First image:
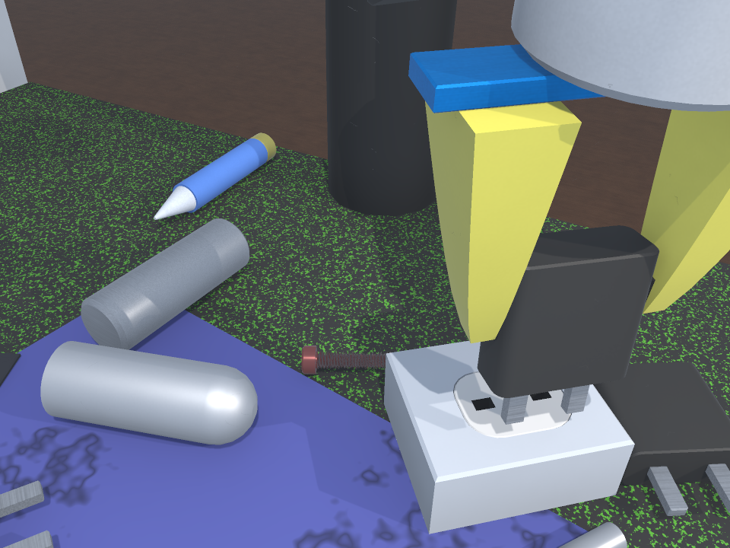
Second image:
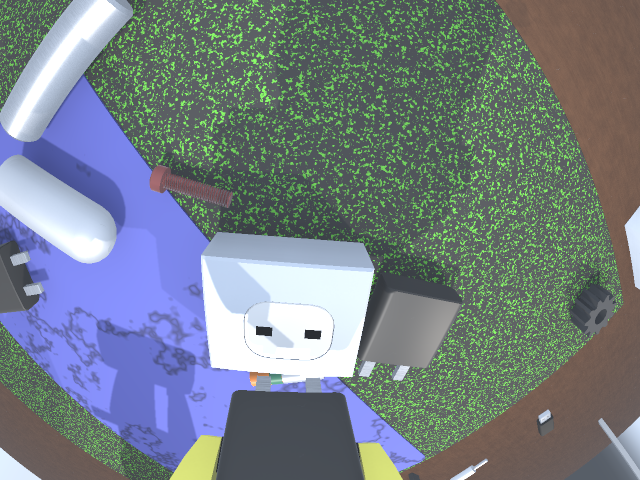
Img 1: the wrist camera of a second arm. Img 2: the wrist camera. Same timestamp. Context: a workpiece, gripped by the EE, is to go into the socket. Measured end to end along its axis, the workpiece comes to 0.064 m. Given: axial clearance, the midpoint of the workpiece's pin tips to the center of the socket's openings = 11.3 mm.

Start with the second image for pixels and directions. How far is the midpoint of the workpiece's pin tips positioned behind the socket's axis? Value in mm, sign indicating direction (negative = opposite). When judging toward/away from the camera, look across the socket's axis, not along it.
+18.5
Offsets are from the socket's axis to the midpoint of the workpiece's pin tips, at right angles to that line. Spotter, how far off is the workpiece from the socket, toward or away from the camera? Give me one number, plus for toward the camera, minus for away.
-18.5 mm
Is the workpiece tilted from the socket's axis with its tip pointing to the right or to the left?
Left
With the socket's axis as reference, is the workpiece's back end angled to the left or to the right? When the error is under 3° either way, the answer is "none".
none
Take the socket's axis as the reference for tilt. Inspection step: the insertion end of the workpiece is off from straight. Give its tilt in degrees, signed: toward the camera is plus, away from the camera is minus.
-6°
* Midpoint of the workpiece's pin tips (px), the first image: [542, 414]
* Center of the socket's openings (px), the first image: [511, 399]
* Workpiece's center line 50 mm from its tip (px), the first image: [568, 286]
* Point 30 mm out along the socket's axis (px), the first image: [524, 337]
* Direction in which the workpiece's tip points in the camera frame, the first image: [-0.02, 0.86, 0.50]
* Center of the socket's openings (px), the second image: [288, 333]
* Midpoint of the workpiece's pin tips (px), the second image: [288, 379]
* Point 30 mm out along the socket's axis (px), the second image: [285, 380]
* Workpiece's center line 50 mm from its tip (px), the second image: [289, 469]
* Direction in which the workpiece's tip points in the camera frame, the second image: [-0.08, -0.27, 0.96]
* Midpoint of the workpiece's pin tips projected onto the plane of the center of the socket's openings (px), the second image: [289, 363]
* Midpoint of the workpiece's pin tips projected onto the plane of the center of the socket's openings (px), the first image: [536, 437]
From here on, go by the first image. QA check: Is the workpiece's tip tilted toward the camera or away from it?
The tip is tilted 6° toward the camera.
